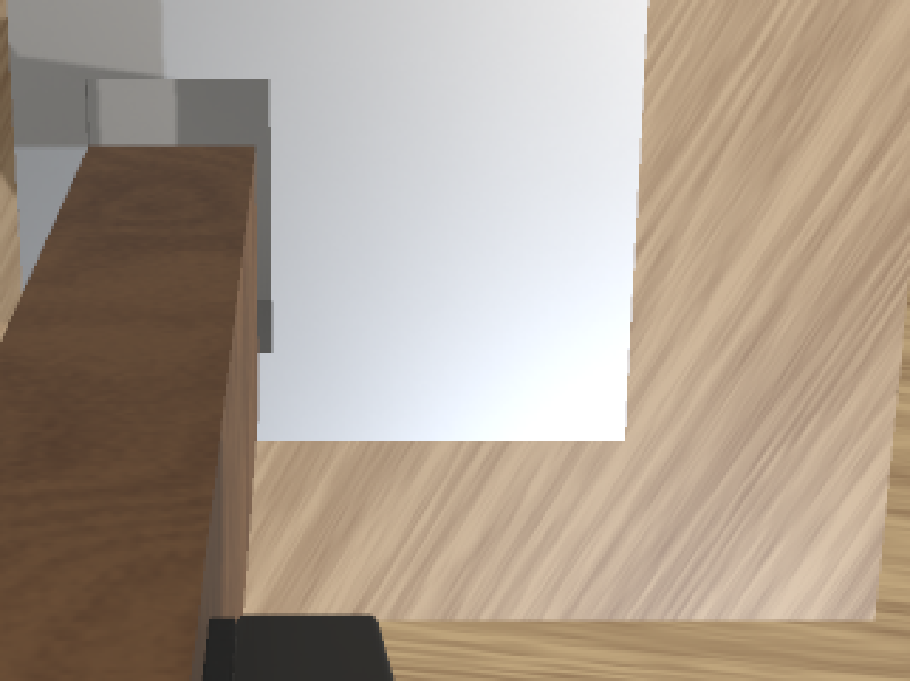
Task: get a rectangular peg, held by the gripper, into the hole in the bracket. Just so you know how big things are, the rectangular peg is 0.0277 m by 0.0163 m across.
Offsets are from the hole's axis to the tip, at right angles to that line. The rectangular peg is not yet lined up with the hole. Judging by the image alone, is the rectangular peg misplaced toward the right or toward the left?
Toward the right
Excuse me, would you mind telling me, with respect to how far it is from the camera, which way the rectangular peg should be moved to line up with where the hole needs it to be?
Farther from the camera
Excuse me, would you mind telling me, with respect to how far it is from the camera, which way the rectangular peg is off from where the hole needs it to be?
Too near the camera
